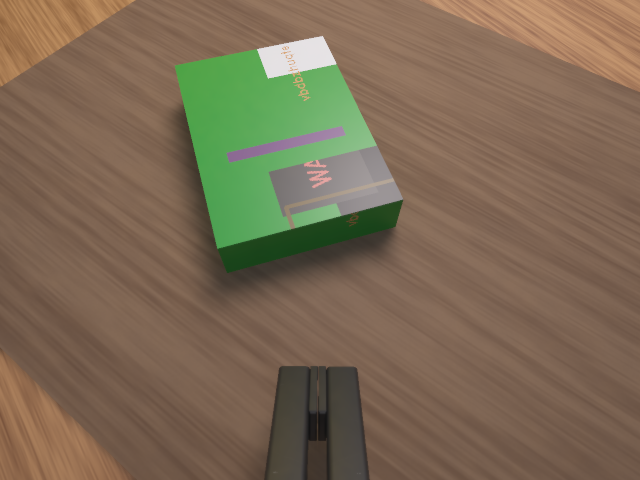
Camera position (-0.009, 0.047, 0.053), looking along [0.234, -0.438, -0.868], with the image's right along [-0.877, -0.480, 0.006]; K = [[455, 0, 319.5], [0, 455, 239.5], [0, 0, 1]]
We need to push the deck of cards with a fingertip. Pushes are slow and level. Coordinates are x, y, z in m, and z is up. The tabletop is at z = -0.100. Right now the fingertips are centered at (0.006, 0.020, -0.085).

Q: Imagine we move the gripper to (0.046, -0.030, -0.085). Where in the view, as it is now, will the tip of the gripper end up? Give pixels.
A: (288, 204)

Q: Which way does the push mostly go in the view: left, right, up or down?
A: up

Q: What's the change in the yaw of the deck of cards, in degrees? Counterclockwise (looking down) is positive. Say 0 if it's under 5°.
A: 0

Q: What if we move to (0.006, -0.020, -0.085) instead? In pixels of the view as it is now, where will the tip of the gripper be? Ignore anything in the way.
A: (375, 273)

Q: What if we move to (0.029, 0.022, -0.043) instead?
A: (223, 297)
